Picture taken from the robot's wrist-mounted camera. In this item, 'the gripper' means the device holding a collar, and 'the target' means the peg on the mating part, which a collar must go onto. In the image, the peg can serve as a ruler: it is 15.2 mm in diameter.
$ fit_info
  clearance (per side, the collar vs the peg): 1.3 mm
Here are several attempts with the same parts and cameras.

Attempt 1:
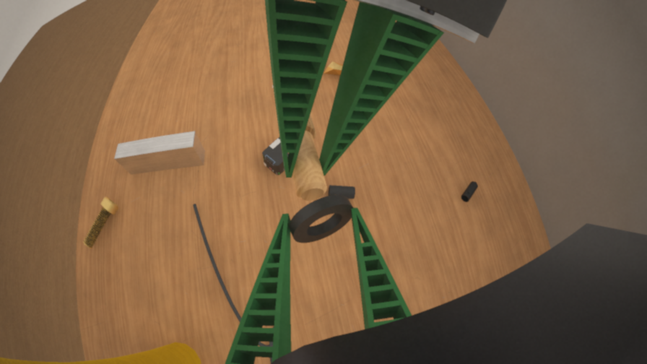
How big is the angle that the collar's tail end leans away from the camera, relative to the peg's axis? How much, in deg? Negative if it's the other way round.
-1

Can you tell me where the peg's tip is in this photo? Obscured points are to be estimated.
(312, 194)

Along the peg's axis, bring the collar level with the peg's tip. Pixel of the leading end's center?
(314, 195)

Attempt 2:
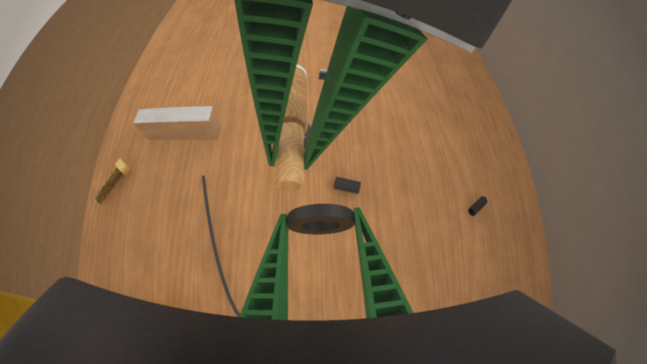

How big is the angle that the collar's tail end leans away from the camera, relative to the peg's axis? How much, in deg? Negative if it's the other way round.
4

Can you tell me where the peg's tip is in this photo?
(289, 186)

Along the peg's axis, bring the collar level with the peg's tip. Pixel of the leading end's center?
(318, 184)

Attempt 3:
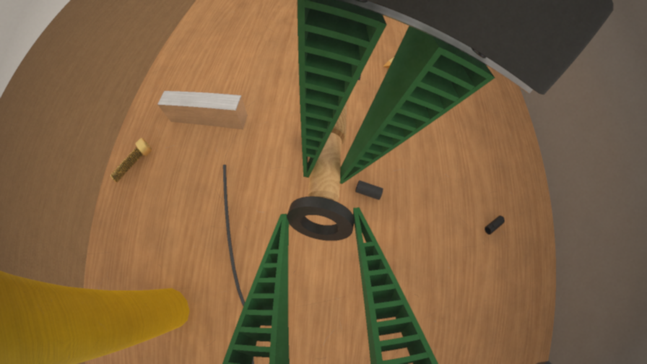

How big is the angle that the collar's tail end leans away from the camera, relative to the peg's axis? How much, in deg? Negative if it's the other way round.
-10

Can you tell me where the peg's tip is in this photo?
(323, 201)

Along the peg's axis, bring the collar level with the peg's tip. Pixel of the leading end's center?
(322, 199)

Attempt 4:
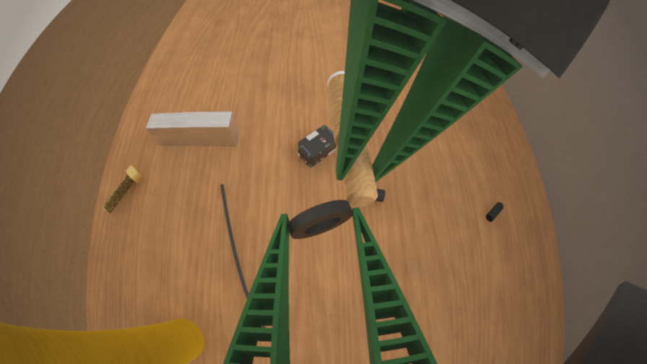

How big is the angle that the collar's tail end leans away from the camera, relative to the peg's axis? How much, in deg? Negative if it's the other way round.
8

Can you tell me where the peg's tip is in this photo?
(362, 201)

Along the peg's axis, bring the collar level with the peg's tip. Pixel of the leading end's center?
(318, 205)

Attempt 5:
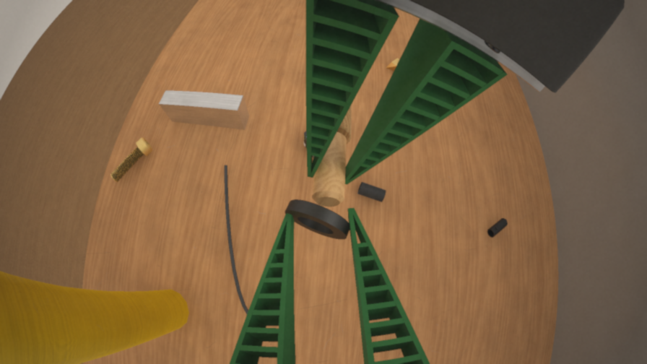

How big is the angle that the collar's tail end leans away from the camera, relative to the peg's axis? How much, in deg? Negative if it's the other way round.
5

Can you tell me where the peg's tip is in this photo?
(327, 202)

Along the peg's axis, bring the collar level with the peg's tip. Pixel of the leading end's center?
(320, 203)

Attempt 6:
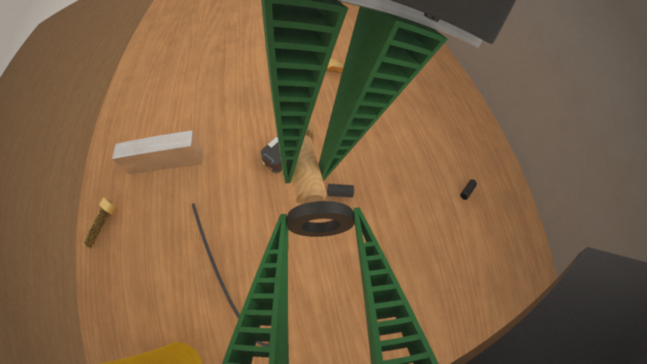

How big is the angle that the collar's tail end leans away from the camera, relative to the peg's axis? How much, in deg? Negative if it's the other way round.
0

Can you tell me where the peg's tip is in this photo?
(312, 201)

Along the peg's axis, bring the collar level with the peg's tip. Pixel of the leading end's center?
(316, 200)

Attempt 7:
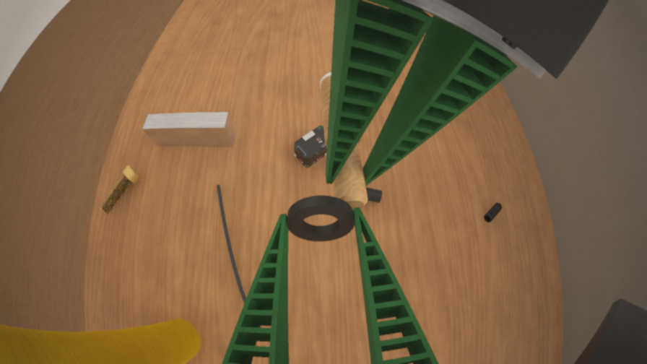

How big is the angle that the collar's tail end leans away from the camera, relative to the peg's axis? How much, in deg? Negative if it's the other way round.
-11

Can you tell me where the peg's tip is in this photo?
(352, 205)

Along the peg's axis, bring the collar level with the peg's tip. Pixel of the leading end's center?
(320, 209)
